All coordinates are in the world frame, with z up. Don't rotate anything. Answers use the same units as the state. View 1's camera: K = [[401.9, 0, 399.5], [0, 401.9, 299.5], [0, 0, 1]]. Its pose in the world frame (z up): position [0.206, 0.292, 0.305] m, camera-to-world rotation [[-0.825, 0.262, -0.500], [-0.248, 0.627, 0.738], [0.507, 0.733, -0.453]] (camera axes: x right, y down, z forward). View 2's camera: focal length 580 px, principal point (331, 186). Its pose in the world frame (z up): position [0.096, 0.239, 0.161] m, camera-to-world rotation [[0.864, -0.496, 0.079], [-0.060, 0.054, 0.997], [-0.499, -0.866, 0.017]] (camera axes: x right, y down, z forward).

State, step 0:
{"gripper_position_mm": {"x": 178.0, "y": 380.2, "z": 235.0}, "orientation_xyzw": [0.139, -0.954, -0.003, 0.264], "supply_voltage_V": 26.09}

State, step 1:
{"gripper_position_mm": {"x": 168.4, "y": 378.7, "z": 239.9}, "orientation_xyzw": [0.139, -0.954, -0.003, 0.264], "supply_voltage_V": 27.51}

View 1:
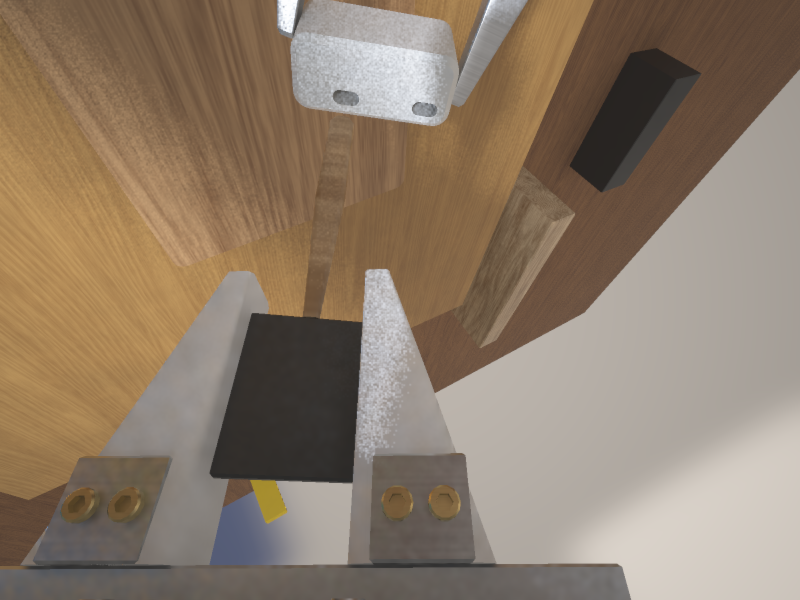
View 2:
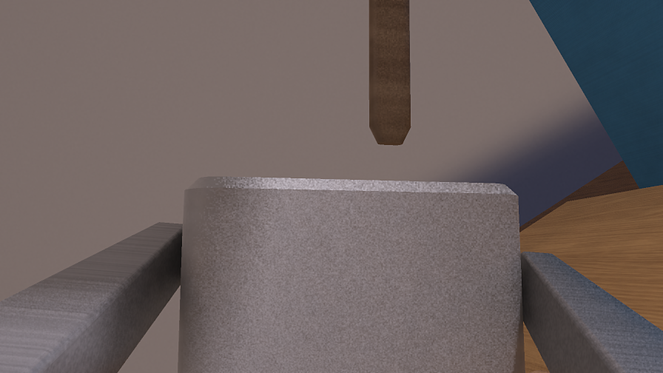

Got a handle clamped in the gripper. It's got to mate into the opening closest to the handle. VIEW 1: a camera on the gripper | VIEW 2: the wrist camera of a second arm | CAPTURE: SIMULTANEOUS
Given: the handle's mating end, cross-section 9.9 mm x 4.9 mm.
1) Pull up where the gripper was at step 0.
{"x": 178.0, "y": 380.2, "z": 235.0}

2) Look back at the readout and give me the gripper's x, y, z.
{"x": 168.4, "y": 378.7, "z": 239.9}
